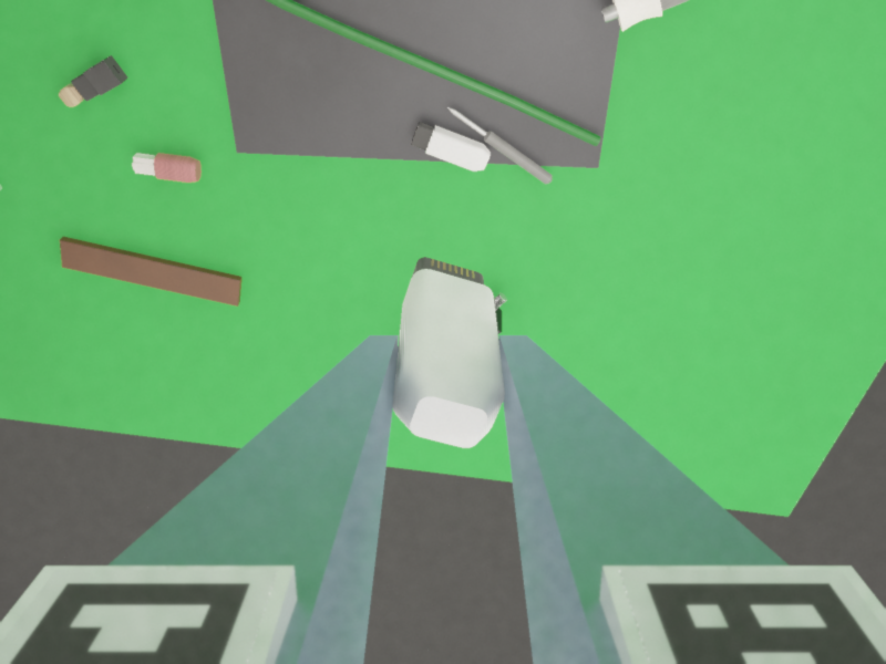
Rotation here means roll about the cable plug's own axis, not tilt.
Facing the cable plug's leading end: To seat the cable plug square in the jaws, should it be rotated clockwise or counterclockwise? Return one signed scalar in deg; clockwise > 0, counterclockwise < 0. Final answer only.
+18

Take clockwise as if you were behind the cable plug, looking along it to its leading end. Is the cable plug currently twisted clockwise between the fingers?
Yes
